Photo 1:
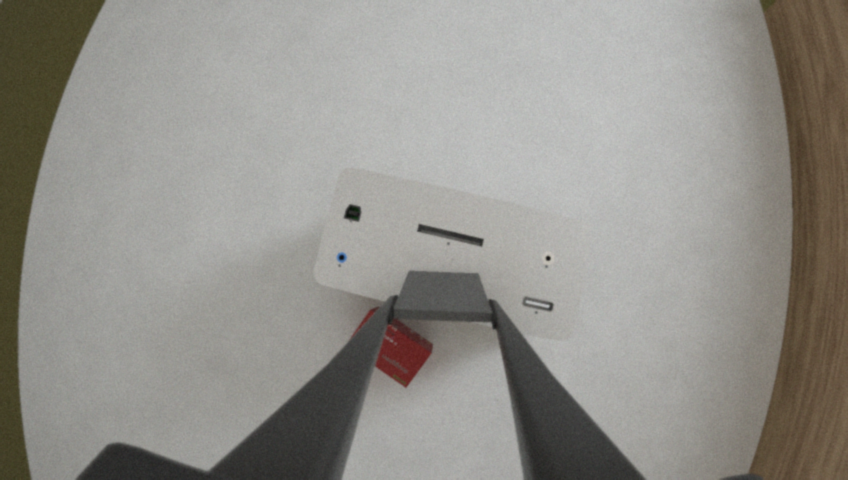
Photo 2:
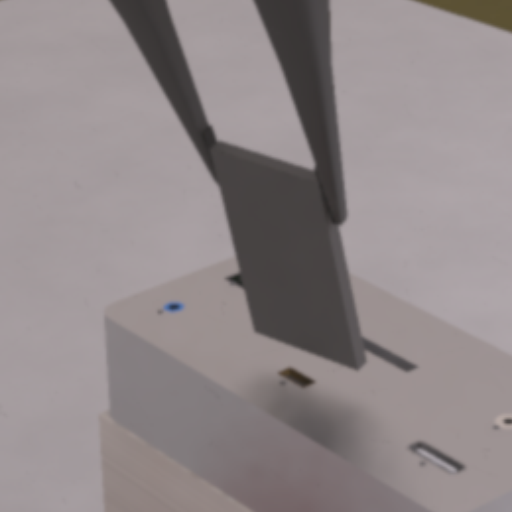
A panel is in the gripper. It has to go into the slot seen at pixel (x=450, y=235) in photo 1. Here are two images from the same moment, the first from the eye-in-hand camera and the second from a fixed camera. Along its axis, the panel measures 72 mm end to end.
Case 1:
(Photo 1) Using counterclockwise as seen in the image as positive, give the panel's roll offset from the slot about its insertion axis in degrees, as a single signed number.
11
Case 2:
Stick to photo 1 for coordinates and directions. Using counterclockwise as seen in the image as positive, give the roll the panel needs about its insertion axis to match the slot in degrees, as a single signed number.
-11
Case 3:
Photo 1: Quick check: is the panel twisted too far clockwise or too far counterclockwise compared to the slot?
counterclockwise
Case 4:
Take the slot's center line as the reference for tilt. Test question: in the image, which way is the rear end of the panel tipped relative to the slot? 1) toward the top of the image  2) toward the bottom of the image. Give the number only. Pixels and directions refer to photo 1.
2
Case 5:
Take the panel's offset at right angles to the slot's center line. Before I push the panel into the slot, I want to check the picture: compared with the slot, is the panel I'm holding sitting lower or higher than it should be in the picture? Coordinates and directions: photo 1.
lower
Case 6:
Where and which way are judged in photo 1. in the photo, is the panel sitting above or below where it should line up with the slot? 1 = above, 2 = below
2
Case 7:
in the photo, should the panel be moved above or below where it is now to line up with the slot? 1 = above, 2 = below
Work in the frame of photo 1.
1
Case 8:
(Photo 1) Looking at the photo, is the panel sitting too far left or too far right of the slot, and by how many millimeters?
Too far left, 4.4 mm
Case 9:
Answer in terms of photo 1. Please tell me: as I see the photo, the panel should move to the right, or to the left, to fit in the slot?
To the right
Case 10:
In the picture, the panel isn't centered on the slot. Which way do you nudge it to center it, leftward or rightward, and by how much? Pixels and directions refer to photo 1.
Rightward, 4.4 mm
